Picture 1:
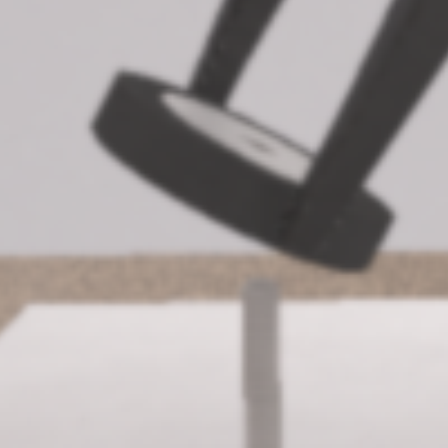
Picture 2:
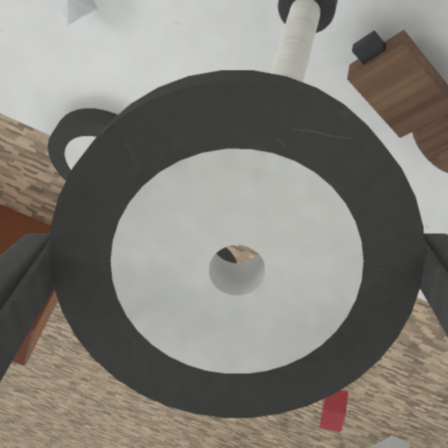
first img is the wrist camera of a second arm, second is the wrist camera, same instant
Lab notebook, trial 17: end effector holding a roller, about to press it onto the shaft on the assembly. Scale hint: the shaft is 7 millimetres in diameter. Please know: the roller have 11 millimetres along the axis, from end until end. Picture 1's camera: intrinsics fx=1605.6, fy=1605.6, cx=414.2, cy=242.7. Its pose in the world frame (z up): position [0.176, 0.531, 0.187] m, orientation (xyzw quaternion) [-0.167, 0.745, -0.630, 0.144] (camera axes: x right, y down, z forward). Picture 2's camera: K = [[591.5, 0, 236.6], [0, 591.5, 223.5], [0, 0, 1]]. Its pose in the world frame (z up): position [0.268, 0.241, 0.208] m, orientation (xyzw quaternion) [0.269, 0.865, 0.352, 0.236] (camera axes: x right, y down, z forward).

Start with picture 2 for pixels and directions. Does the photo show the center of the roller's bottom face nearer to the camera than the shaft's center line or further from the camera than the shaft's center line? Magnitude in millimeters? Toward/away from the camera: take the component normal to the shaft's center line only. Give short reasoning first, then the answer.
Picture 2: leading end at (237, 240), shaft at (262, 160)
Picture 1: leading end at (230, 198), shaft at (259, 279)
Let g be the gap along the axis, d the offset away from picture 2's camera, and s the offset to the right in picture 2
s ≈ -0.5 mm
In picture 2 it looks 13.7 mm out along the axis: 0.69 g + 0.72 d = 13.7
In picture 1 it looks 14.5 mm out along the axis: 0.98 g - 0.03 d - 0.18 s = 14.5
Solving: g = 14.9 mm, d = 4.8 mm
Answer: 4.8 mm further
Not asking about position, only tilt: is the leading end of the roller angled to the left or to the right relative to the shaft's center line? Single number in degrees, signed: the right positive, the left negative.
-7
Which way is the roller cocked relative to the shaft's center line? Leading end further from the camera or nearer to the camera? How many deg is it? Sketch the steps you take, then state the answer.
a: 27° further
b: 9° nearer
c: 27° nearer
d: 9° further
If it were straight, the roller would be seen about 52° from end-on
It's seen about 25° from end-on
Its tail end leans 52 - 25 = 27° nearer to the camera, so its leading end points further from the camera
Answer: a
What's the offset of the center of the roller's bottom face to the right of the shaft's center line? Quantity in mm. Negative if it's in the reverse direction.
-0.5
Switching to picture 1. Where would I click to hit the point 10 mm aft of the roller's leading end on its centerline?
(256, 148)
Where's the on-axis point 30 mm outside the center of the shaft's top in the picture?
(256, 112)
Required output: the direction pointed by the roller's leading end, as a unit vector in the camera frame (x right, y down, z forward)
[-0.47, 0.87, 0.15]
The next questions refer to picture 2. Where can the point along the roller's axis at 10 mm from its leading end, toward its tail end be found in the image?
(237, 268)
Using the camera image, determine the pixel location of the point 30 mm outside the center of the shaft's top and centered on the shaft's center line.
(222, 301)
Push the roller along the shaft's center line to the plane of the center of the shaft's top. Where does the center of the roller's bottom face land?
(254, 178)
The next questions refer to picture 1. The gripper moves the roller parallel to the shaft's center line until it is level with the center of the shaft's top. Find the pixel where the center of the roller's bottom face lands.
(232, 280)
